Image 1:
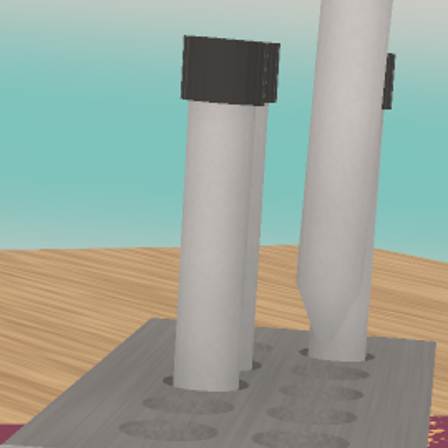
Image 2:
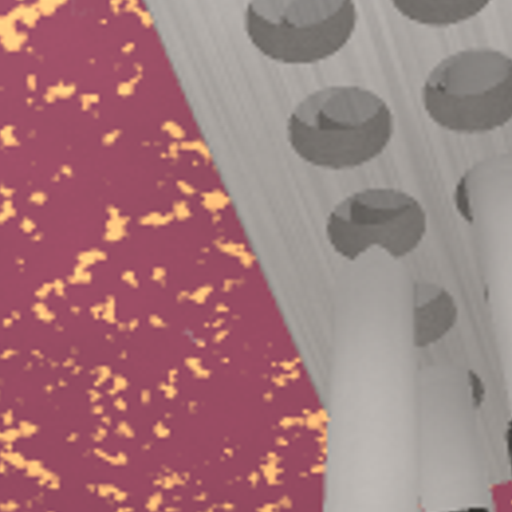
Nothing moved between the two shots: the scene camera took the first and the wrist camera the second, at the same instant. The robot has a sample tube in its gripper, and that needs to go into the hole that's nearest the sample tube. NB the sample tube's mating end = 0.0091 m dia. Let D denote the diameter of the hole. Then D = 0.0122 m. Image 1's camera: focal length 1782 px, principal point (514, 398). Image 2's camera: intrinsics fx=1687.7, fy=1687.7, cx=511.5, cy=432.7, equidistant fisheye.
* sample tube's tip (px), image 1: (323, 339)
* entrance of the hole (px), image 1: (321, 392)
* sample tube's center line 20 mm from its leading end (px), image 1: (337, 202)
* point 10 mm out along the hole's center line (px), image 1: (325, 322)
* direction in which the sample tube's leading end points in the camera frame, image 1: [-0.13, 0.90, 0.41]
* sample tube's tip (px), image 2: (375, 253)
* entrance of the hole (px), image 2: (376, 226)
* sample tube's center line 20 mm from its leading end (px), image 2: (374, 344)
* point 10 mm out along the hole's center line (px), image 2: (384, 281)
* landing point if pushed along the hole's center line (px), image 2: (369, 208)
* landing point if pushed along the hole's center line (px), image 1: (319, 396)

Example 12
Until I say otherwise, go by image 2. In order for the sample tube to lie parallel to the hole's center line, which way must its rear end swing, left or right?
right

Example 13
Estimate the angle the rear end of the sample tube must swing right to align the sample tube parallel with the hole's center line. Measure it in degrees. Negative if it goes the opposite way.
+4

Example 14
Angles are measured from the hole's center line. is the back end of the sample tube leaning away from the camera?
no

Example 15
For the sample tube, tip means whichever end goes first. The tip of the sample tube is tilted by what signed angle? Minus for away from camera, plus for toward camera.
-13°

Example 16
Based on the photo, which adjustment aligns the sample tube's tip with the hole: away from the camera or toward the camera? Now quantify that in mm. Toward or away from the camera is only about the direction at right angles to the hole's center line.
3 mm away

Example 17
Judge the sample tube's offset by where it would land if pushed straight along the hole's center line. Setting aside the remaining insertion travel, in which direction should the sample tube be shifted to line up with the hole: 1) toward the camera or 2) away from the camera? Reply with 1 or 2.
2

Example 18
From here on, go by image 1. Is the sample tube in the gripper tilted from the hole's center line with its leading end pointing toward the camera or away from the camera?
away

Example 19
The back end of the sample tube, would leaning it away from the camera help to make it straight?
Yes

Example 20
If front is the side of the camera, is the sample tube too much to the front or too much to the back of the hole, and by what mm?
Too much to the front, 3 mm.

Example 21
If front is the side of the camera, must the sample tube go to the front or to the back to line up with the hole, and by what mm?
To the back, 3 mm.
